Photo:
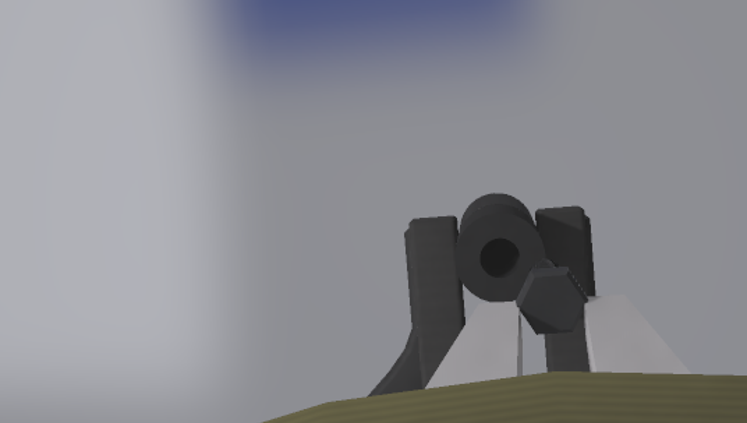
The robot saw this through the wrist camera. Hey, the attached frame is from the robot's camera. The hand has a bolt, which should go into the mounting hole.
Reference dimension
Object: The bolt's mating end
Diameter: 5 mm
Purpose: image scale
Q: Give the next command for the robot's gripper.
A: Shift the bolt 6.5 mm to the left and 2.2 mm toward the top of the picture. Then push it straight in.
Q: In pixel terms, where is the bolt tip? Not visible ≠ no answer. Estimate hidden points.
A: (545, 275)
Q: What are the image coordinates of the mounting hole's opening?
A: (500, 258)
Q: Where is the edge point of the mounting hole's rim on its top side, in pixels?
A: (500, 238)
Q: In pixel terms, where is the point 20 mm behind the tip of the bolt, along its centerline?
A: (551, 301)
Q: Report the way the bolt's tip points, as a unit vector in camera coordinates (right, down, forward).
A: [0.04, -0.10, 0.99]
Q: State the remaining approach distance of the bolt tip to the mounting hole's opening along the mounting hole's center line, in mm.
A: Unclear when looking along the axis: roughly 0 to 13 mm. A look from the side would settle it.
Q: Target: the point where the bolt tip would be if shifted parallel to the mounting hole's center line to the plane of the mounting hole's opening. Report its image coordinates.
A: (544, 273)
